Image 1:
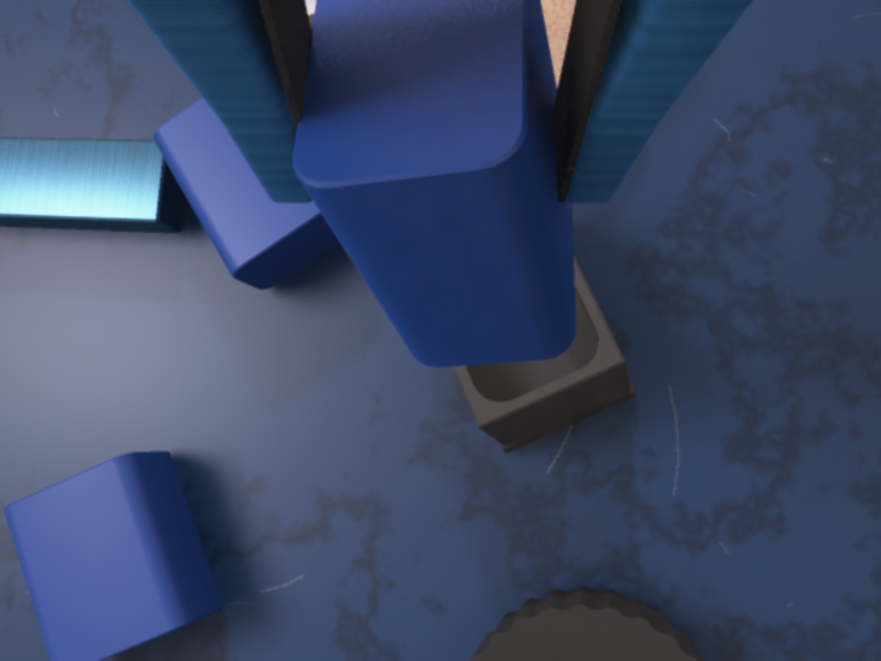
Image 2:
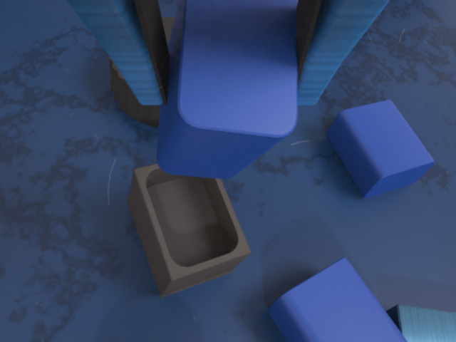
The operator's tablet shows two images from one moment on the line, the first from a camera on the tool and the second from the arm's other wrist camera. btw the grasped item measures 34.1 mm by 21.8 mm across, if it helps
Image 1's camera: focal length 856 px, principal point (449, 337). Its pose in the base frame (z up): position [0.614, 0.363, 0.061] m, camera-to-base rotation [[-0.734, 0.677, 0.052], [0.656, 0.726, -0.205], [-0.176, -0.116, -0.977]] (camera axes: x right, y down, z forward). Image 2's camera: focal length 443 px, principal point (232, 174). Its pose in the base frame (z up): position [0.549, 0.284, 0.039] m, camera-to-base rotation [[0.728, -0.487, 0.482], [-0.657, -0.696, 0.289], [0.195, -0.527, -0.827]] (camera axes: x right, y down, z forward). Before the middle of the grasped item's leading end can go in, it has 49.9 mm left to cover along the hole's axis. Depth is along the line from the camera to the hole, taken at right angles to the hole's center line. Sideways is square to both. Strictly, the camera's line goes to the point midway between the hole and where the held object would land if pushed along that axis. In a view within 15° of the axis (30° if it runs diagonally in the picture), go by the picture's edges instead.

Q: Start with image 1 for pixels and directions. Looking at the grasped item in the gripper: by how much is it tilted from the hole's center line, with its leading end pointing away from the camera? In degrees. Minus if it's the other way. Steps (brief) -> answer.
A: If it were straight, the grasped item would be seen about 22° from end-on
It's seen about 34° from end-on
Its tail end leans 34 - 22 = 12° farther from the camera, so its leading end points closer to the camera
Final answer: -12

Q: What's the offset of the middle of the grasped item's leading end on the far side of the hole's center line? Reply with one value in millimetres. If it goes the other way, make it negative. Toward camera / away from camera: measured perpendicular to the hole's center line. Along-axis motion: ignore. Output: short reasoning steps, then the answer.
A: Image 1: leading end at (493, 250), hole at (507, 297)
Image 2: leading end at (201, 114), hole at (192, 210)
Let g be the gap along the axis, d the offset away from image 1's camera, and s the offset to the right in image 1
s ≈ 1.7 mm
In image 1 it looks 6.4 mm out along the axis: 0.33 g + 0.95 d - 0.01 s = 6.4
In image 2 it looks 23.9 mm out along the axis: 0.38 g - 0.6 d - 0.7 s = 23.9
Solving: g = 49.5 mm, d = -10.4 mm
Final answer: -10.4

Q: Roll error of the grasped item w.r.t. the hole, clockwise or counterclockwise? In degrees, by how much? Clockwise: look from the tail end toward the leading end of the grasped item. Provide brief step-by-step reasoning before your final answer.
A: Across its leading end, its midline runs from (415, 258) to (573, 242)
Matched to the hole, that would run from (419, 282) to (567, 218)
So it's rolled about 21° clockwise
Final answer: 21° clockwise
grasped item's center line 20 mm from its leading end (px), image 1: (459, 158)
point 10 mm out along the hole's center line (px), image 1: (498, 282)
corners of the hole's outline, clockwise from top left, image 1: (413, 243), (528, 188), (609, 356), (484, 412)
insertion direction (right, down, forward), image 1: [0.23, 0.24, 0.94]
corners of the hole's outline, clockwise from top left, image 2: (141, 172), (206, 156), (243, 248), (175, 271)
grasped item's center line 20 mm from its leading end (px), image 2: (218, 84)
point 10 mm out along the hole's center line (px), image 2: (196, 200)
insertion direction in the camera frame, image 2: [-0.25, 0.41, 0.88]
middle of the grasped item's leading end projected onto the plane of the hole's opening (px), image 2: (176, 187)
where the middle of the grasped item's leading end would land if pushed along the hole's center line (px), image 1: (540, 337)

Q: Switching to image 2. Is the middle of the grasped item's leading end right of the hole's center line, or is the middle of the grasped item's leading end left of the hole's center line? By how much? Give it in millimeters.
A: 8.5 mm left

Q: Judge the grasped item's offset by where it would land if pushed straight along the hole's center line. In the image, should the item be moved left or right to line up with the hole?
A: Right
